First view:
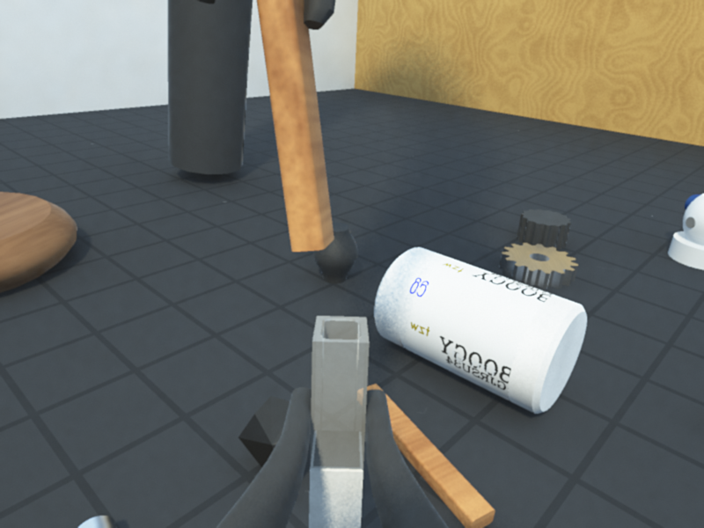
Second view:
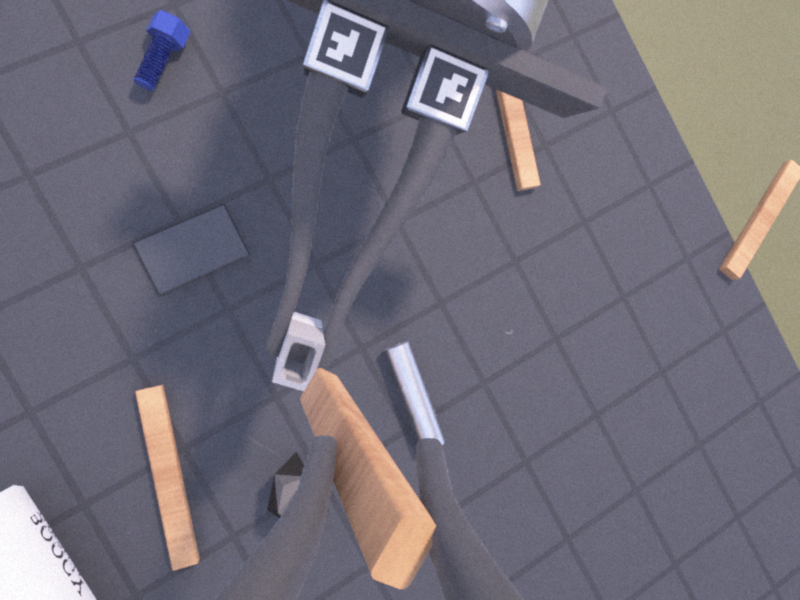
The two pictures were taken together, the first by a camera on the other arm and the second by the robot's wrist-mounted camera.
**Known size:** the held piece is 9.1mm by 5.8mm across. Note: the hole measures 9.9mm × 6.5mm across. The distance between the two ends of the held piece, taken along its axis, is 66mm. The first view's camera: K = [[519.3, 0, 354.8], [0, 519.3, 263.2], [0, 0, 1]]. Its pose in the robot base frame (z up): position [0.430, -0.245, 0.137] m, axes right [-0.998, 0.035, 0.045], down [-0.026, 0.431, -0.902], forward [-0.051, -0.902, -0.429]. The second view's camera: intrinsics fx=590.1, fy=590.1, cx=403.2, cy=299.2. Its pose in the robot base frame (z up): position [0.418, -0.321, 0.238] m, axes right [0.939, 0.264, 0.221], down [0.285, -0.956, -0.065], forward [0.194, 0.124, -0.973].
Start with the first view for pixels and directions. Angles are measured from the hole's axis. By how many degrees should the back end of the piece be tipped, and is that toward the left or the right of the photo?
8.3°, toward the right.

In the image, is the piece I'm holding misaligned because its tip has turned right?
Yes

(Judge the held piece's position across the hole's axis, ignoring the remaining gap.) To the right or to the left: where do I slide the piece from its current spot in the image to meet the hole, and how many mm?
To the right, 5.3 mm

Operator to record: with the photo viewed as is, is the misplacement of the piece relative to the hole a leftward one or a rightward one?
Leftward

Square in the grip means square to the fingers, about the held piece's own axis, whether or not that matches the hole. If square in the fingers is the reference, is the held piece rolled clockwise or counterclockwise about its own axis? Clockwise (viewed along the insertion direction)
clockwise

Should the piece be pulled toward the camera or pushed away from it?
pulled

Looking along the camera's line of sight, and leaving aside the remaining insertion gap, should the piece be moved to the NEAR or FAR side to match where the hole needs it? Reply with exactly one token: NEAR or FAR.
NEAR

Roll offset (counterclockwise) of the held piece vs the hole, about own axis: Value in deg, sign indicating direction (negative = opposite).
-11.4

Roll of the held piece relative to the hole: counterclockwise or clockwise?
clockwise
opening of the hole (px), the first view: (341, 328)
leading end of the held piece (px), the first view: (313, 244)
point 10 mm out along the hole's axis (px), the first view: (343, 275)
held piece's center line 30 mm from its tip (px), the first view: (290, 64)
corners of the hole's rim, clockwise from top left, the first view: (324, 318), (358, 319), (359, 339), (321, 338)
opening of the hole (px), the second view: (298, 363)
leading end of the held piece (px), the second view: (319, 389)
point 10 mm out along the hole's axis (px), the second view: (298, 373)
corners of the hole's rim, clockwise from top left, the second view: (292, 341), (317, 349), (304, 385), (280, 378)
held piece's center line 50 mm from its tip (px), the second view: (373, 491)
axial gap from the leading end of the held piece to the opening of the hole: 1.51 cm
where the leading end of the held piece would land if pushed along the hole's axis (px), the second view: (317, 372)
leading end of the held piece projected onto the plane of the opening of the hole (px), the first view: (312, 326)
